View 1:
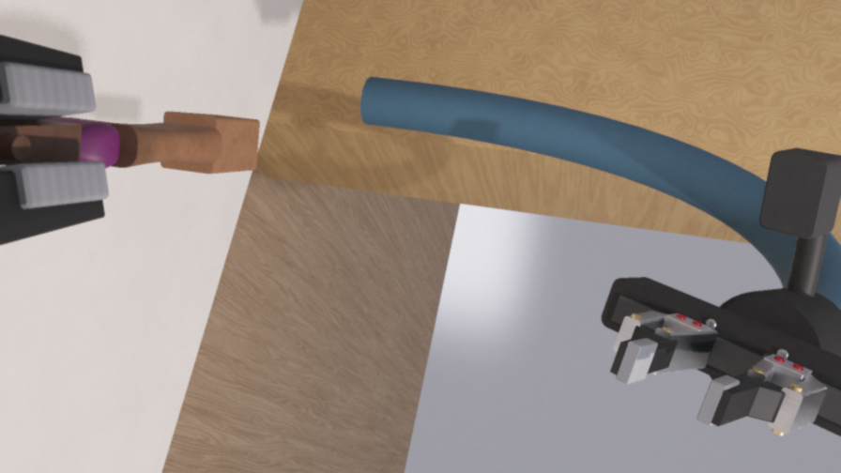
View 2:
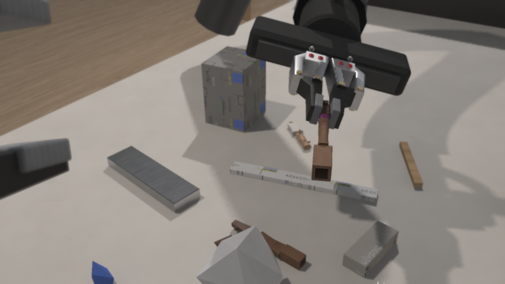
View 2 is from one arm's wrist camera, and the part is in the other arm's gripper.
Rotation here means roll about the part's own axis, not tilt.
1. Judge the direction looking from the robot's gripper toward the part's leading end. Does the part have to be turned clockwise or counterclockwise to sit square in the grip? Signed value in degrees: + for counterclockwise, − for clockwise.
13

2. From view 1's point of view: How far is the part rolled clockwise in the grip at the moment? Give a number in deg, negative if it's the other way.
13

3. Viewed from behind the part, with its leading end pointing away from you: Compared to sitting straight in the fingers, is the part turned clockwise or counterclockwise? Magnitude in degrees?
13° clockwise

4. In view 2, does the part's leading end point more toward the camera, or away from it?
toward

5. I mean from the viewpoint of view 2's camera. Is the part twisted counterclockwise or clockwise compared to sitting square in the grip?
counterclockwise
